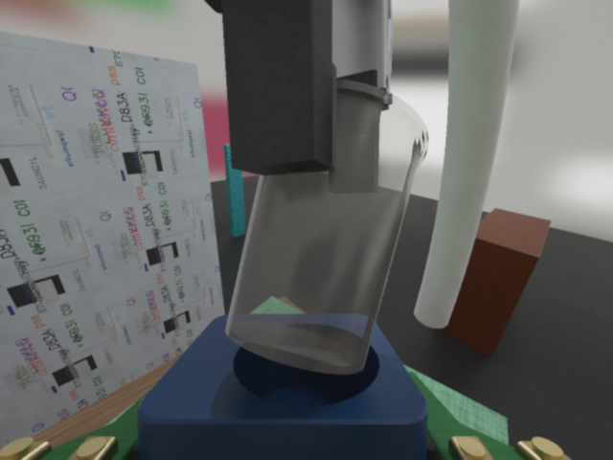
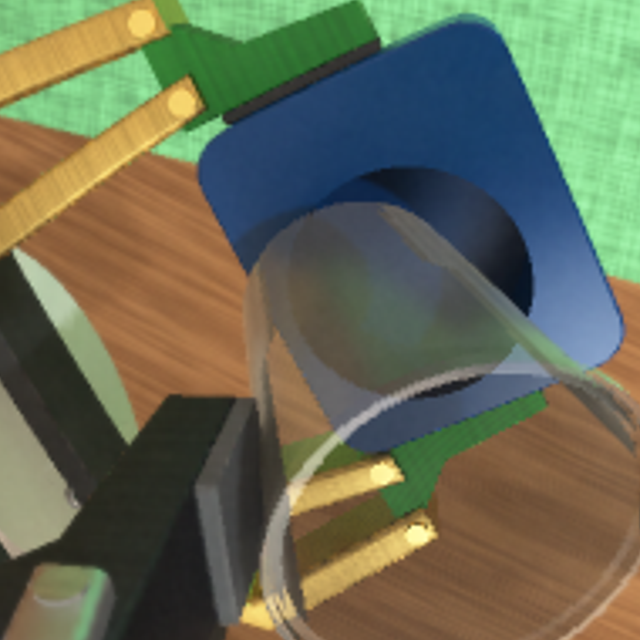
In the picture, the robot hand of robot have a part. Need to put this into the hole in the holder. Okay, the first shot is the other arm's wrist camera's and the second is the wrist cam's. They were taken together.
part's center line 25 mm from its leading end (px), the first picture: (318, 247)
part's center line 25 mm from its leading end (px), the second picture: (395, 390)
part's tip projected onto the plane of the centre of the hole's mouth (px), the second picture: (358, 290)
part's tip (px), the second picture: (353, 306)
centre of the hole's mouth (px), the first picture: (306, 353)
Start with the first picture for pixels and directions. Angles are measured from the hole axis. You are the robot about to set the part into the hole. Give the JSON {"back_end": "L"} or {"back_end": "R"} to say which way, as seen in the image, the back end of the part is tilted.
{"back_end": "R"}
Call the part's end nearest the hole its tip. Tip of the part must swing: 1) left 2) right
2
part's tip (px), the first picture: (294, 343)
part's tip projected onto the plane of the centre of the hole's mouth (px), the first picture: (294, 370)
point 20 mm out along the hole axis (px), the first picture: (306, 284)
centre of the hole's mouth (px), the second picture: (409, 287)
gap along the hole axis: 7.0 mm
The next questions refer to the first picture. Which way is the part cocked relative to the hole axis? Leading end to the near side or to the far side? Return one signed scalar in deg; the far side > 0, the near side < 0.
-15
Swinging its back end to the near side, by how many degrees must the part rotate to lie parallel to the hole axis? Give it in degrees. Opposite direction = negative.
15
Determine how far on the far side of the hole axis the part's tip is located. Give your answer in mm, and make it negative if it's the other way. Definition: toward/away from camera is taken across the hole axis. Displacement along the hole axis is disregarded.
-7.8
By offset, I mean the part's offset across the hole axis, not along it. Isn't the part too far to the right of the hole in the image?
No
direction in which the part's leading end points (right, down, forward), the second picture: [-0.33, -0.47, 0.82]
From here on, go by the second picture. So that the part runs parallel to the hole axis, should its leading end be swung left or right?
right
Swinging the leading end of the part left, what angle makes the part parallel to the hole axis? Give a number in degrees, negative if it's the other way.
-20
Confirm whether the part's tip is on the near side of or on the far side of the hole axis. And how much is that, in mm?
2.7 mm to the far side
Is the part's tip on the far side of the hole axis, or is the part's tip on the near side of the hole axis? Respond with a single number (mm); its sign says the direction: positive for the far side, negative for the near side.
2.7
